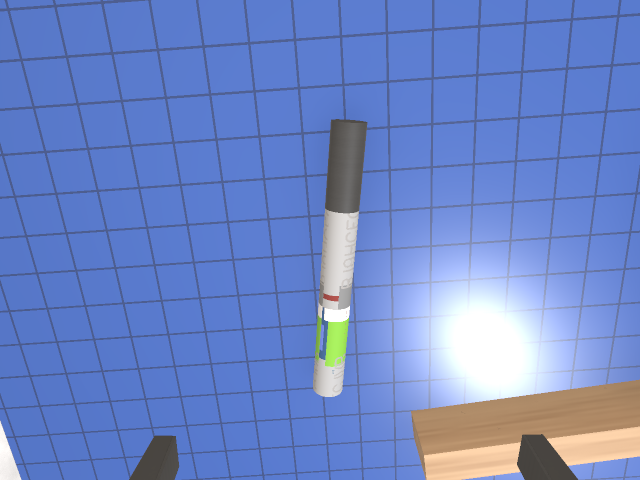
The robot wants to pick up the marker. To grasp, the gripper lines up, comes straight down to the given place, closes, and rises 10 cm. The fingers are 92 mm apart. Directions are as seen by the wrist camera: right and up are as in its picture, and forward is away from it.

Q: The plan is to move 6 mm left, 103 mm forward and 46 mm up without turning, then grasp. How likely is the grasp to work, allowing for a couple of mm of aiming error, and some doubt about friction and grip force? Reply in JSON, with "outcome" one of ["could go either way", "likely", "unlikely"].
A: {"outcome": "likely"}
